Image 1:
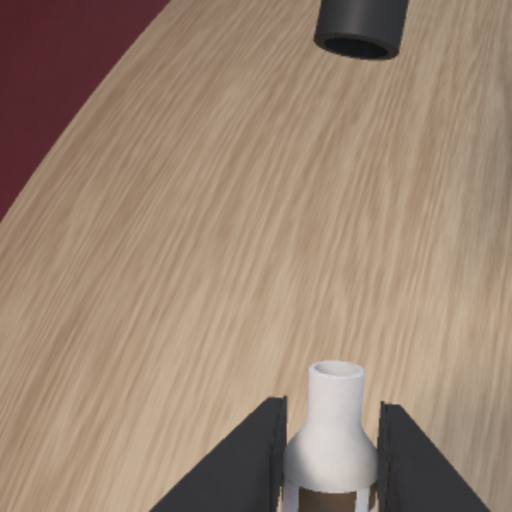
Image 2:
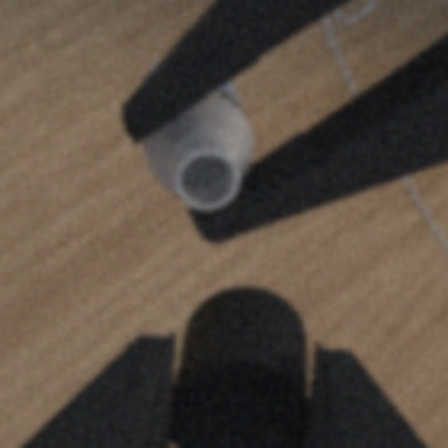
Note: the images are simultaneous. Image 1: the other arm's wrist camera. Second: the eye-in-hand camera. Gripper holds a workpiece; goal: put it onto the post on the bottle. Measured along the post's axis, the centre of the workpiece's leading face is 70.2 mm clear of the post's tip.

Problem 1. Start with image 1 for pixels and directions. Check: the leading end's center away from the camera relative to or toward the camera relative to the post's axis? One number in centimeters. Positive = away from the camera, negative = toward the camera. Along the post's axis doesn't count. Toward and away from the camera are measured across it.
0.11
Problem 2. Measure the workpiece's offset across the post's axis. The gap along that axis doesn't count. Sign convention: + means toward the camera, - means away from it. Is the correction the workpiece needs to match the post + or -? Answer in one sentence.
The correction is +.
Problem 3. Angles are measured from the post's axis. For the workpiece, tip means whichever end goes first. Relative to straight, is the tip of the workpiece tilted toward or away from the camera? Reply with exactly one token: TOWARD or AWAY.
TOWARD
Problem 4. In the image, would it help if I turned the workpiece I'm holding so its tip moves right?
Yes
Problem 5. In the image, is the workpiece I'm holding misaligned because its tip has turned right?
No
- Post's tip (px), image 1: (337, 368)
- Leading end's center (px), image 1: (355, 48)
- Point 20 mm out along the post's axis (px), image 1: (344, 280)
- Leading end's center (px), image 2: (245, 342)
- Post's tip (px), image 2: (207, 180)
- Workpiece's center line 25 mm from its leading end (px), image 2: (239, 423)
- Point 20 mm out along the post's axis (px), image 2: (216, 213)
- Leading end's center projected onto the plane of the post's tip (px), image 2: (207, 190)
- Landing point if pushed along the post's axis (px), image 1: (329, 366)
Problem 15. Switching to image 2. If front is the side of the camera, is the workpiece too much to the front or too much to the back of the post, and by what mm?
Too much to the back, 2.0 mm.
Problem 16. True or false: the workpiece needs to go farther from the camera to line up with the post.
False
